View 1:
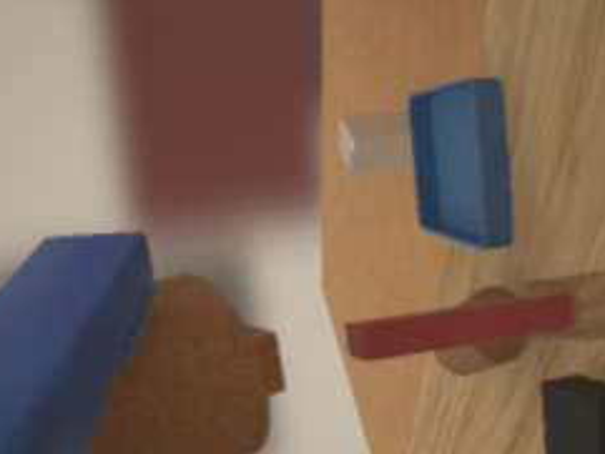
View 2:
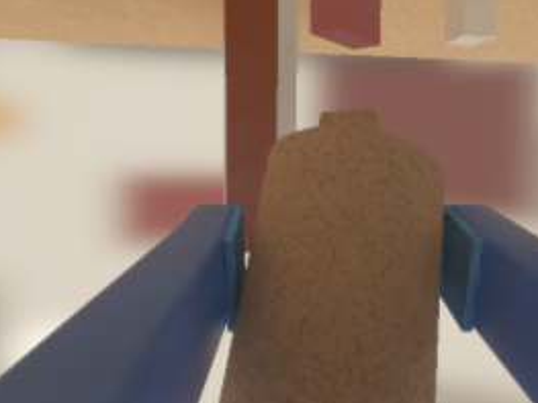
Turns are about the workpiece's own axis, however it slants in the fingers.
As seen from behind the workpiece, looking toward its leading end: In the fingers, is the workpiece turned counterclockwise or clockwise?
Counterclockwise
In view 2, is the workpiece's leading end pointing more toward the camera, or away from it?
Away
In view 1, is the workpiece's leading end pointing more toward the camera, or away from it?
Away
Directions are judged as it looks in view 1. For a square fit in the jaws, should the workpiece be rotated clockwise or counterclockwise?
Clockwise
